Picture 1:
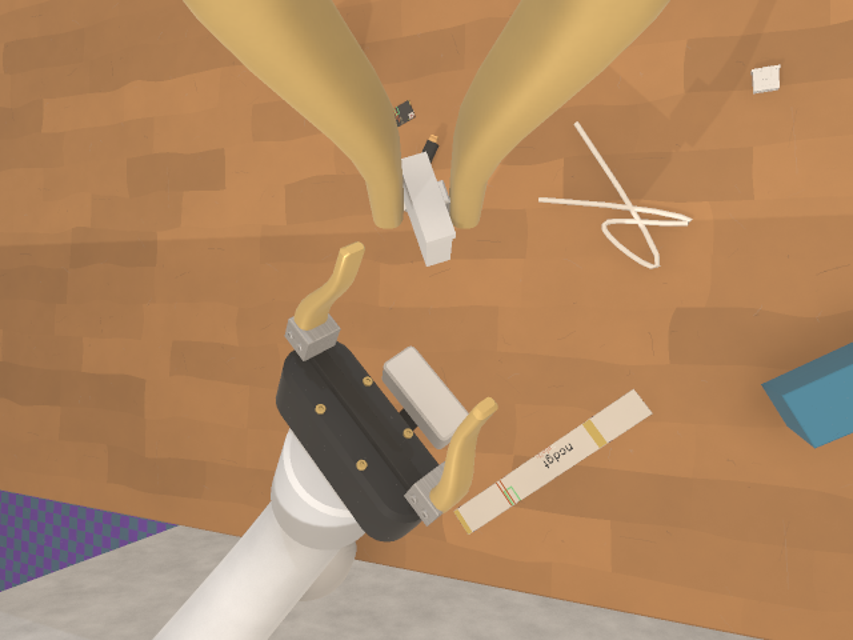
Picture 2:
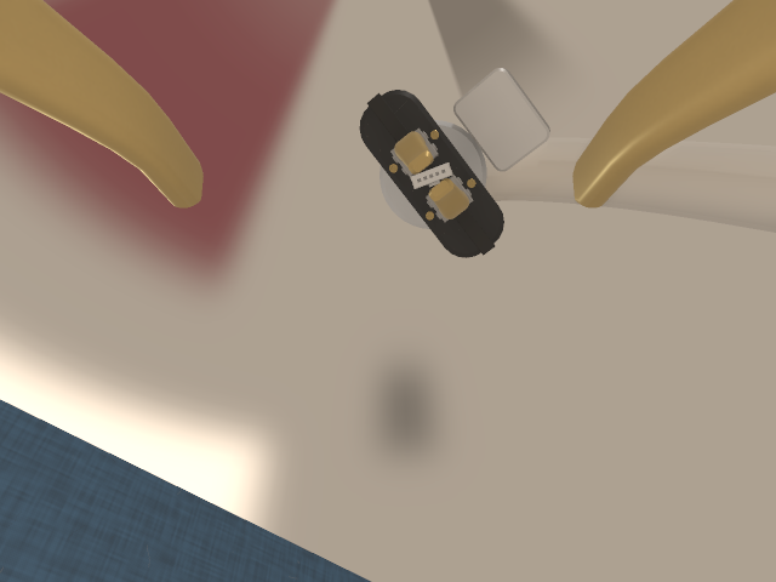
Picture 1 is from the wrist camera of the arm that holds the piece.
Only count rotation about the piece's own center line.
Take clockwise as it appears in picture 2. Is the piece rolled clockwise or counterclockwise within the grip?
clockwise
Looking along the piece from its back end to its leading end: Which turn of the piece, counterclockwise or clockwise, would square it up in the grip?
clockwise
